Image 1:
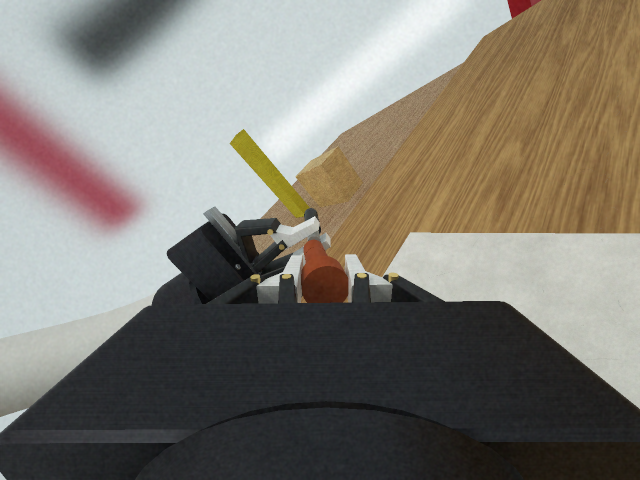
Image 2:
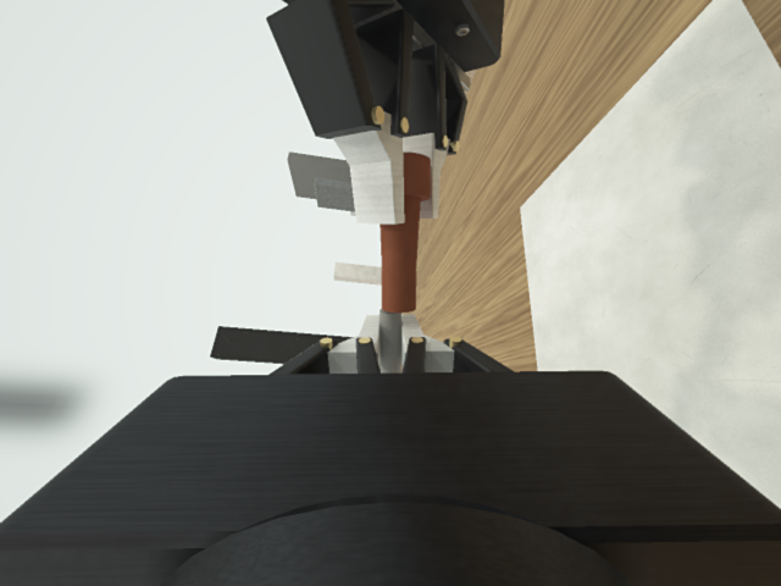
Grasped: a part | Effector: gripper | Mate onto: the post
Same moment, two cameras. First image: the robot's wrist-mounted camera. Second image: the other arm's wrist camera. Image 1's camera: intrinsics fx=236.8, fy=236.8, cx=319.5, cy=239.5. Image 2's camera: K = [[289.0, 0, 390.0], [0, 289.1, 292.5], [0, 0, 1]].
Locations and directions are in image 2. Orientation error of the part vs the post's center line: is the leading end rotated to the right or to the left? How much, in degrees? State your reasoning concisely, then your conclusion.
Leading end at [398, 309]
30 mm back along its center line: [399, 242]
If it were straight, that would be at [398, 242]
The difference has a component of 1.1 px to the right
At about 2.3 px/mm, that's 1.1 / 2.3 = 0.5 mm
Its tail end leans asin(0.5 / 30) = 1° that way, so its leading end points to the left
=> Left, 1 degree
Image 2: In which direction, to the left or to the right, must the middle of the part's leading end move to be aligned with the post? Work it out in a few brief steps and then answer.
Leading end at [398, 309], post at [390, 310]
Gap along the axis ≈ 1.5 mm
Pushed straight on, it lands at [398, 312]
Its miss has a component of 8.1 px to the right
Scale that way ≈ 2.17 px/mm
Offset = 8.1 / 2.17 = 3.7 mm
=> Left
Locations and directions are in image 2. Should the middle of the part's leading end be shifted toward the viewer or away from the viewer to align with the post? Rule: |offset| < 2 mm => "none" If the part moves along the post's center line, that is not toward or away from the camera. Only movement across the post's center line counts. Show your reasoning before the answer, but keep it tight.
Image 2: leading end at [398, 309], post at [390, 310]
Image 1: leading end at [313, 249], post at [314, 242]
Let g be the gap along the axis, d the offset away from image 2's camera, and s the offset to the right in image 2
s ≈ 3.7 mm
In image 2 it looks 0.5 mm out along the axis: 0.96 g + 0.29 d = 0.5
In image 1 it looks -1.3 mm across the axis (right is positive): 0.89 d + 0.45 s = -1.3
Solving: g = 1.5 mm, d = -3.3 mm
=> Away
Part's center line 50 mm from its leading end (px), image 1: [322, 277]
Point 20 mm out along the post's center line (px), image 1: [315, 252]
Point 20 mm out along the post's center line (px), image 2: [390, 267]
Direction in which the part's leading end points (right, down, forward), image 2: [-0.01, 0.99, 0.16]
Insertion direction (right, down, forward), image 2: [0.01, 0.97, 0.23]
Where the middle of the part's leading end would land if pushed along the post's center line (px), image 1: [313, 248]
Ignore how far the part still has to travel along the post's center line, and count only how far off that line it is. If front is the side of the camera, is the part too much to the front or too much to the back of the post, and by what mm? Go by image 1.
Too much to the back, 4.8 mm.
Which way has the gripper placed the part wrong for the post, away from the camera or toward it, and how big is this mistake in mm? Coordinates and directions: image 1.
Away from the camera, 4.8 mm.
